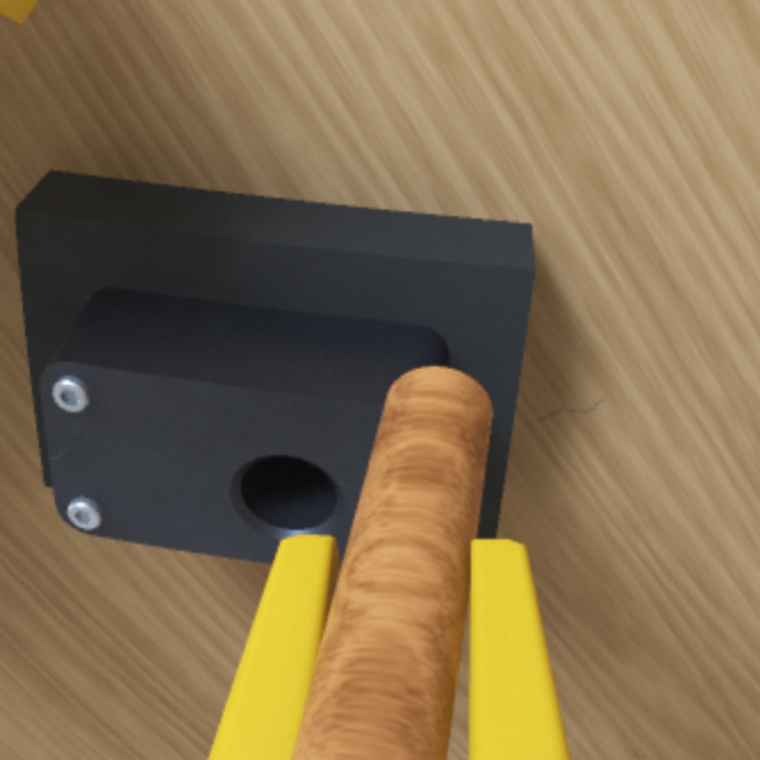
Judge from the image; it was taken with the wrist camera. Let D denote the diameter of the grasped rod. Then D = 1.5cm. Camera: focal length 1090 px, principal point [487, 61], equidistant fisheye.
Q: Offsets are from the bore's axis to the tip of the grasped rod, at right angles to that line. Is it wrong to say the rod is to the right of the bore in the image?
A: No
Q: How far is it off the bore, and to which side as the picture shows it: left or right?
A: 19.9 mm to the right
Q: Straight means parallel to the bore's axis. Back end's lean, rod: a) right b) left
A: b
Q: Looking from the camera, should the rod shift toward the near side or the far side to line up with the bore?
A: Far side
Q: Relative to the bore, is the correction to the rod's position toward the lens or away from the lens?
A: Away from the lens
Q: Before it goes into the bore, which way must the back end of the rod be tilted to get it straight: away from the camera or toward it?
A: The back end must be tilted 3° toward the camera.
